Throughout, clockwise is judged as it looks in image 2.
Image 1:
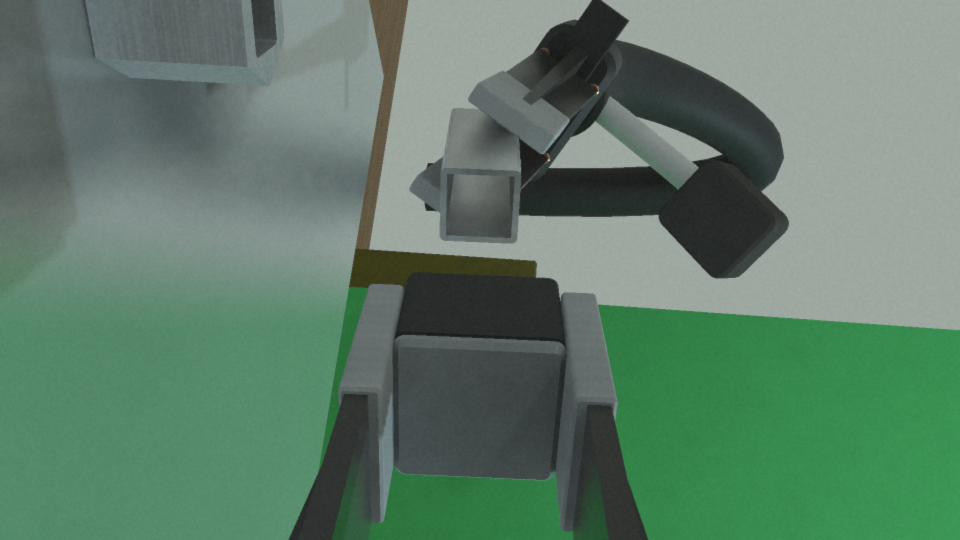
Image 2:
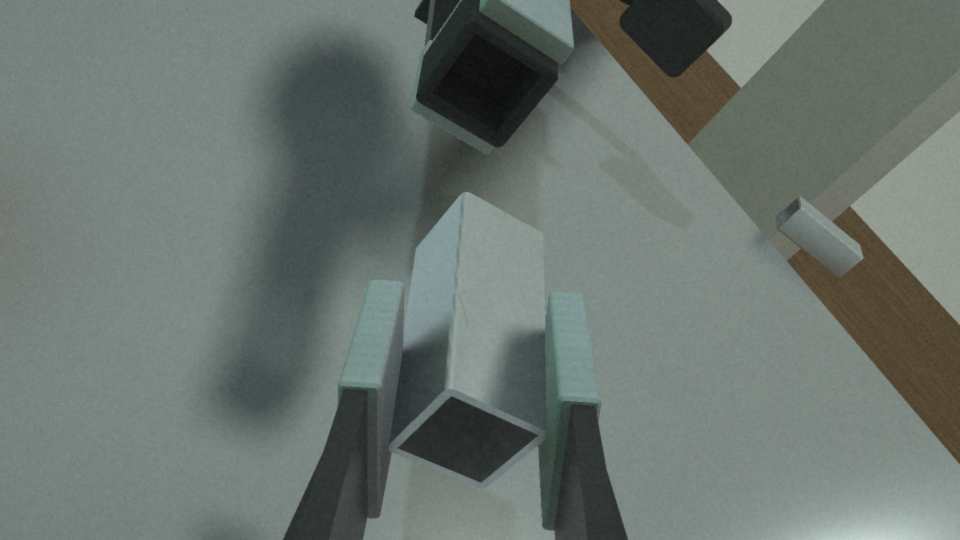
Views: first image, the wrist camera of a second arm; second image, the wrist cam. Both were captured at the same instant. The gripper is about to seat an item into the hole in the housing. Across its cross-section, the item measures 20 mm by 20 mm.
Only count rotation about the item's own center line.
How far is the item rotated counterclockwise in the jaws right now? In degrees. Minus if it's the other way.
-31
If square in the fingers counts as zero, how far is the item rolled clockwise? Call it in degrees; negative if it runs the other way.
+31
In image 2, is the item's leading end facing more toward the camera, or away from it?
Away
